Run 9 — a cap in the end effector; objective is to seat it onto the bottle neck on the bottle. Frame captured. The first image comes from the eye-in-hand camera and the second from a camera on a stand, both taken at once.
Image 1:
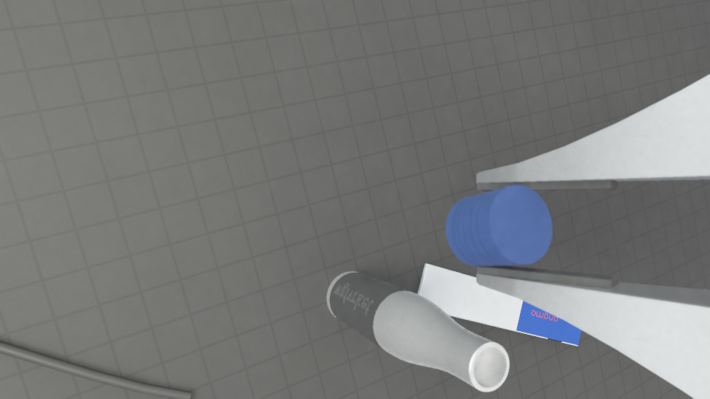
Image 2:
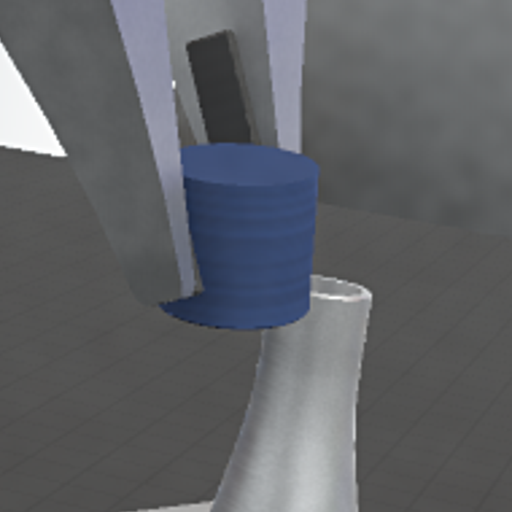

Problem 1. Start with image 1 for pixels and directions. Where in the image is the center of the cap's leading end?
[474, 231]
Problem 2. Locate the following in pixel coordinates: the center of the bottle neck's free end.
[490, 367]
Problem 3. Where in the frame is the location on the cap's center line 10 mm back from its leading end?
[503, 227]
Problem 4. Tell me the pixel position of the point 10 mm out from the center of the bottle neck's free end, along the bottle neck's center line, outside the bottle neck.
[518, 381]
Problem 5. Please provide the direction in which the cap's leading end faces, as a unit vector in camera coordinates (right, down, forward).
[-0.39, 0.15, 0.91]
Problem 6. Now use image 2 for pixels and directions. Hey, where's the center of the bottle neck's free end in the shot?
[321, 285]
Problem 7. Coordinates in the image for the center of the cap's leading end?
[231, 304]
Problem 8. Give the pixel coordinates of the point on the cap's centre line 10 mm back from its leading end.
[237, 216]
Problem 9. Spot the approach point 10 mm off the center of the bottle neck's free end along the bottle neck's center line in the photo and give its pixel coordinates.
[334, 205]
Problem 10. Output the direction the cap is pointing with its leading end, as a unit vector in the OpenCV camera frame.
[-0.02, 0.96, 0.29]
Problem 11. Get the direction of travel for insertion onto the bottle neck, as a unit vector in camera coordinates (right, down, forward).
[-0.12, 0.98, 0.18]
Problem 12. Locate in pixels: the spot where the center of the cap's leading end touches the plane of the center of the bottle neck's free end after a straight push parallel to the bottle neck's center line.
[228, 329]
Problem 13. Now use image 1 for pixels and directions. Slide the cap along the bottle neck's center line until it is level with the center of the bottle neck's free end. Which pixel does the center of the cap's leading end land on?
[467, 230]
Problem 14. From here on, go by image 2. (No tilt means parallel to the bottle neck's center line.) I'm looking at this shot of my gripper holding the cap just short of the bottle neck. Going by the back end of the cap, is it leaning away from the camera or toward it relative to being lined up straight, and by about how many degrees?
Toward the camera, 8°
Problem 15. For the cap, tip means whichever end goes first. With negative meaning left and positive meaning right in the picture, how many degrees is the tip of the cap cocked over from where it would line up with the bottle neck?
5°
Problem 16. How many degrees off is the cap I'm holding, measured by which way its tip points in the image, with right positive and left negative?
5°
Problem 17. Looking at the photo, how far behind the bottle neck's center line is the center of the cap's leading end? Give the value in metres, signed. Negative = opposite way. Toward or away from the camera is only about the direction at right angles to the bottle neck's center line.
-0.0335
